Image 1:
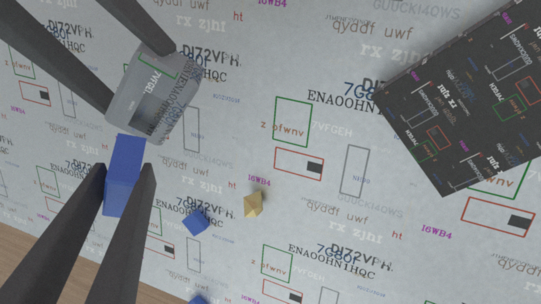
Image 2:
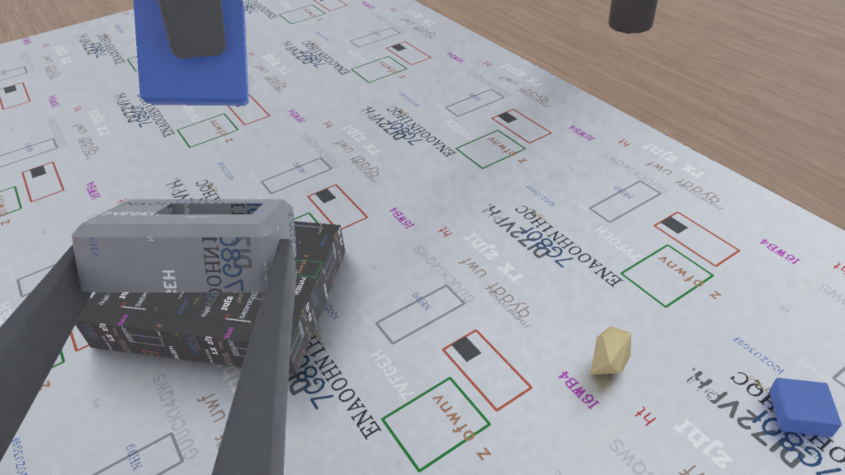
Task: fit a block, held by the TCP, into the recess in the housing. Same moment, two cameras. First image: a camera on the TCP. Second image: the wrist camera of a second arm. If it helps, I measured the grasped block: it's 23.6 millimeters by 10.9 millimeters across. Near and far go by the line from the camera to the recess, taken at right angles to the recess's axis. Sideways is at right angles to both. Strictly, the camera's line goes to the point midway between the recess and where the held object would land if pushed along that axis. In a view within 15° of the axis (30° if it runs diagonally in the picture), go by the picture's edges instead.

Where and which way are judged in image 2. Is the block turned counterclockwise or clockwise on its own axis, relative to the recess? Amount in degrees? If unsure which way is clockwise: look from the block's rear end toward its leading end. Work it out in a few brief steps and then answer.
Across its leading end, its midline runs from [149, 103] to [244, 104]
Matched to the recess, that would run from [152, 104] to [242, 103]
So it's rolled about 13° counterclockwise
Answer: Counterclockwise, 13°
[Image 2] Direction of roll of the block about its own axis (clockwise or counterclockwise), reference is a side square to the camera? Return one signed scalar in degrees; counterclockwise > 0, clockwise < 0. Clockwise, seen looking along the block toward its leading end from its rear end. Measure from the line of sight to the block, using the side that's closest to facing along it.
-7
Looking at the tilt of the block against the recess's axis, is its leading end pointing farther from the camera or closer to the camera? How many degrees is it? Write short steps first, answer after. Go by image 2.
If it were straight, the block would be seen about 86° from end-on
It's seen about 94° from end-on
Its rear end leans 94 - 86 = 8° farther from the camera, so its leading end points closer to the camera
Answer: Closer, 8°
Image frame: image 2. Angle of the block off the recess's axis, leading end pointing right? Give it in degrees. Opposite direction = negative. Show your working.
Leading end at [197, 104]
10 mm back along its center line: [195, 61]
If it were straight, that would be at [193, 61]
The difference has a component of 2.0 px right
At about 4.45 px/mm, that's 2.0 / 4.45 = 0.4 mm
Its rear end leans asin(0.4 / 10) = 2° that way, so its leading end points left
Answer: -2
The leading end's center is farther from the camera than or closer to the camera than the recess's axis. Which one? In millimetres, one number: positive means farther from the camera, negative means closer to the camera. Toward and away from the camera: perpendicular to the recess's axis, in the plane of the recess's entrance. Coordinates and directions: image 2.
-0.1
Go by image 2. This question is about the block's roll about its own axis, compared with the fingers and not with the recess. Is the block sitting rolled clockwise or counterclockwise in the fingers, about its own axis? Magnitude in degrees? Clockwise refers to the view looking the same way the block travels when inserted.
Clockwise, 21°
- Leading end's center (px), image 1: [129, 152]
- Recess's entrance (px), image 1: [148, 114]
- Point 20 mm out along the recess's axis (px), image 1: [134, 143]
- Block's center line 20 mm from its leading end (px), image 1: [120, 192]
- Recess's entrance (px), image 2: [210, 208]
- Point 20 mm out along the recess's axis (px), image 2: [201, 129]
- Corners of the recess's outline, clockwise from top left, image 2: [152, 214], [171, 203], [263, 203], [252, 214]
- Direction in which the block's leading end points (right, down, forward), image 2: [0.01, 0.99, 0.14]
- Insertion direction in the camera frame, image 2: [0.00, 0.96, 0.29]
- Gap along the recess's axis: 26.1 mm
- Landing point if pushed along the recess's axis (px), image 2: [208, 208]
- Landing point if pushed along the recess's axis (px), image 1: [148, 114]
